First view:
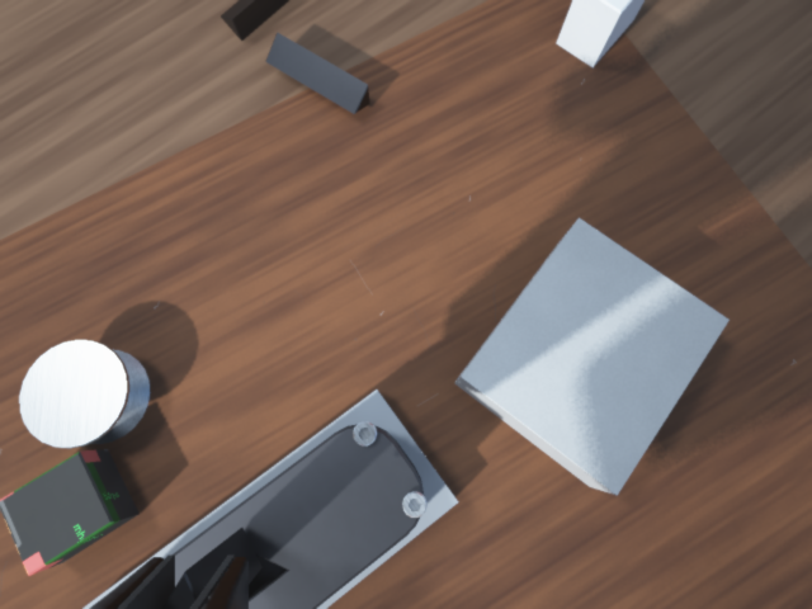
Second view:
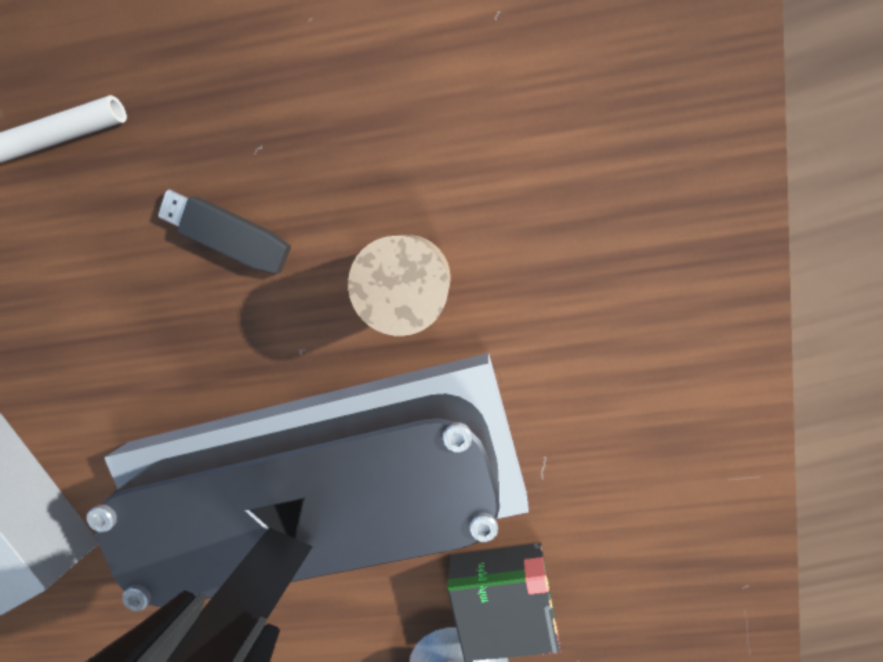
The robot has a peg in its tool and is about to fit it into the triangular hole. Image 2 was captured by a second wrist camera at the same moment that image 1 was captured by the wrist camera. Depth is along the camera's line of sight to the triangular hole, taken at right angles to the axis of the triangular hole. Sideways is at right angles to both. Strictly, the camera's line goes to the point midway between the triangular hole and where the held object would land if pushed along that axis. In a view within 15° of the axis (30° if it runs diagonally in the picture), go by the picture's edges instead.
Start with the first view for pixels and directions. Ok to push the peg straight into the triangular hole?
No. Swing the peg's rear end 3.1° left, pivoting on its tip. Turn it 36.7° counterclockwise, as seen from its rear end. Shift the peg 4.0 mm right and 5.4 mm toward the bottom of the picture. Then push it straight in.
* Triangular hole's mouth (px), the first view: (255, 574)
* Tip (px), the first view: (241, 553)
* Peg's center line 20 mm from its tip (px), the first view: (218, 575)
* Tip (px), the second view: (287, 547)
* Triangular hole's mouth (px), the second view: (280, 520)
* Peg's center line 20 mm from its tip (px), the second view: (250, 599)
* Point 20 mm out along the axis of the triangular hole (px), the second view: (246, 571)
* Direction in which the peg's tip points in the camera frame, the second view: [0.13, -0.19, 0.97]
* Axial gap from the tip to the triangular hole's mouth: 1.4 mm
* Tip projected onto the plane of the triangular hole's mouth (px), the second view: (289, 544)
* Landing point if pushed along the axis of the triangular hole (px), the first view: (242, 552)
